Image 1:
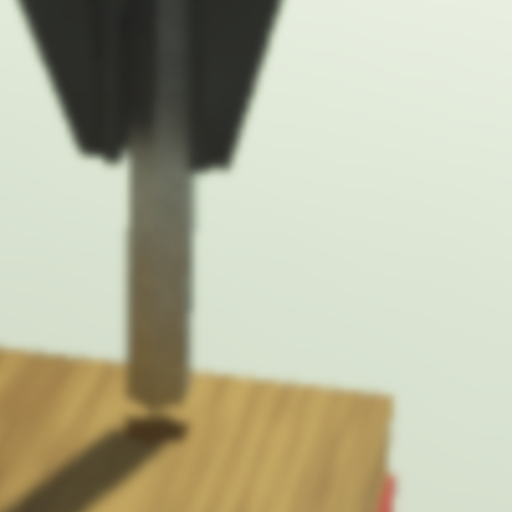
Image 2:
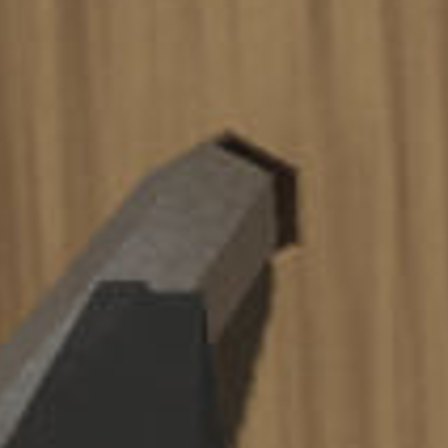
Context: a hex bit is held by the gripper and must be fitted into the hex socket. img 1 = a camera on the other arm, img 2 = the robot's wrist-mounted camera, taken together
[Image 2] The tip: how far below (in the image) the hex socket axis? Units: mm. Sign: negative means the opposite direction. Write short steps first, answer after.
Tip at (213,205), hex socket at (230,210)
Gap along the axis ≈ 3.9 mm
Pushed straight in, it lands at (230,195)
Its miss has a component of 14.9 px up in the image
Scale that way ≈ 17.26 px/mm
Offset = 14.9 / 17.26 = 0.9 mm
=> -0.9
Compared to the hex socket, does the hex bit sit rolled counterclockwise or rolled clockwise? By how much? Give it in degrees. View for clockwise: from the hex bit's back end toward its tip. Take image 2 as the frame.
0 degrees
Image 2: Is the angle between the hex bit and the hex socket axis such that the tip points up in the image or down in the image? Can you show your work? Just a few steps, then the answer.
Tip at (213,205)
10 mm back along its center line: (169,267)
If it were straight, that would be at (165,235)
The difference has a component of 32.3 px down in the image
At about 18.87 px/mm, that's 32.3 / 18.87 = 1.7 mm
Its back end leans asin(1.7 / 10) = 10° that way, so its tip points up in the image
=> up
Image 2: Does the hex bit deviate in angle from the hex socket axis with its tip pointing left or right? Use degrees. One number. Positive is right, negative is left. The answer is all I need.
0
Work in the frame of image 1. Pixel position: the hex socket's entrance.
(154,428)
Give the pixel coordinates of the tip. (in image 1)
(157,394)
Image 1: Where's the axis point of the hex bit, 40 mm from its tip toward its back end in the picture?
(164,82)
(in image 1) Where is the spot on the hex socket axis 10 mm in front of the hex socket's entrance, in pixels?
(158,348)
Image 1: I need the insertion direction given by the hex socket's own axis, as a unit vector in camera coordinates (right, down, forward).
[-0.01, 0.91, 0.42]
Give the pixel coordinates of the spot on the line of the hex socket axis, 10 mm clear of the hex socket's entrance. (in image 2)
(185,239)
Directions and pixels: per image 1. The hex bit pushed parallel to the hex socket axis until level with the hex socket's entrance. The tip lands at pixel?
(155,425)
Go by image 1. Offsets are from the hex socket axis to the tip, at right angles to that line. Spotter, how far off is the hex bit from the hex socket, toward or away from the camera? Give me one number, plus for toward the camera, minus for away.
-0.8 mm
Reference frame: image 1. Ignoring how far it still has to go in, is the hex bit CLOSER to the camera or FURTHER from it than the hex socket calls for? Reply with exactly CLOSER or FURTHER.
FURTHER
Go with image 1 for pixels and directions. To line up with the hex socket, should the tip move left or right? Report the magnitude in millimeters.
left, 0.2 mm
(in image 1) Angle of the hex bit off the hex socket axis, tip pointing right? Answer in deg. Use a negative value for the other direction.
+1
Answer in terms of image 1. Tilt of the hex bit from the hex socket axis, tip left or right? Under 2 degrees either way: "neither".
neither
